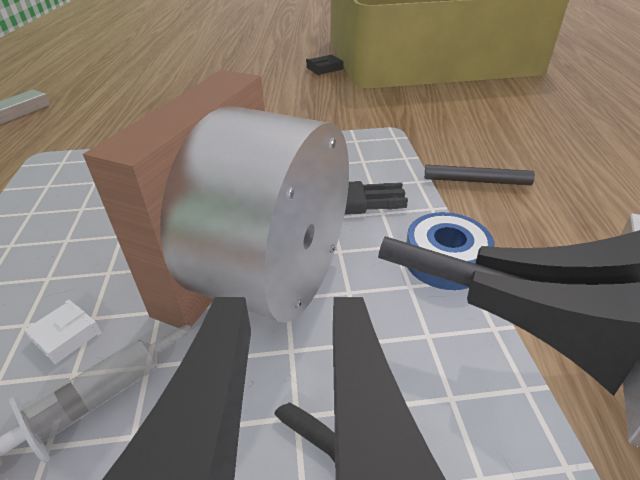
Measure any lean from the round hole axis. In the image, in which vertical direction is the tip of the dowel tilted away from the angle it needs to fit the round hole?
Up
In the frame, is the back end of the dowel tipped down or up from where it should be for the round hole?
down
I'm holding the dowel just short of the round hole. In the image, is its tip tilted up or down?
Up
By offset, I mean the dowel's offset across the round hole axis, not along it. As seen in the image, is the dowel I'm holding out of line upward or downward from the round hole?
upward
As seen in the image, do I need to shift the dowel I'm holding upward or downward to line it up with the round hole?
downward
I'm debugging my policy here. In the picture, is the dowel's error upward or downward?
Upward
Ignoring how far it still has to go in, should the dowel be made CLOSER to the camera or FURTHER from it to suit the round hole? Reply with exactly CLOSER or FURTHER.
CLOSER
